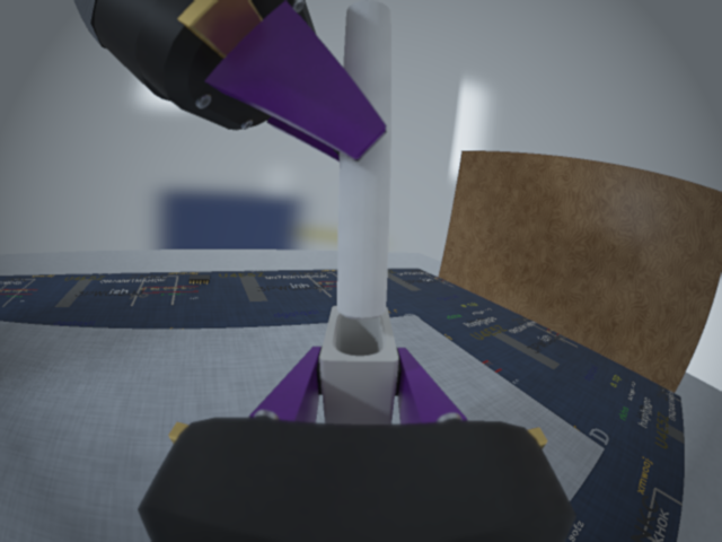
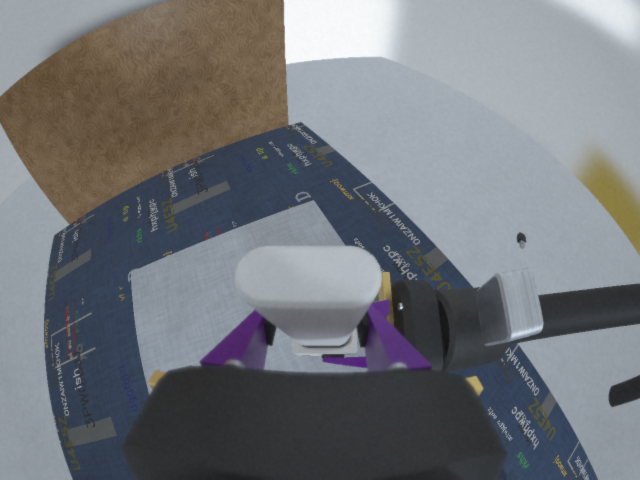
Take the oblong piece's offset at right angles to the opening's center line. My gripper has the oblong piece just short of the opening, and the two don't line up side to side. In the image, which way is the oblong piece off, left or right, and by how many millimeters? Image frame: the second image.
Left, 2 mm
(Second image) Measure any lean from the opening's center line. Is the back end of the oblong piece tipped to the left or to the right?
left
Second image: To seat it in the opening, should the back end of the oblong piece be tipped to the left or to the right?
right
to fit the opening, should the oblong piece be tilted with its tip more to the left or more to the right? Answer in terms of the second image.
left
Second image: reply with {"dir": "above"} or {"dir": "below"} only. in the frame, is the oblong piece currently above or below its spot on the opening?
{"dir": "above"}
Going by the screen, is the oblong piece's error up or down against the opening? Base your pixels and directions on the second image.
The error is up on the screen.
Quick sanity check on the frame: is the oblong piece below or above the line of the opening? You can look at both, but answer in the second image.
Above
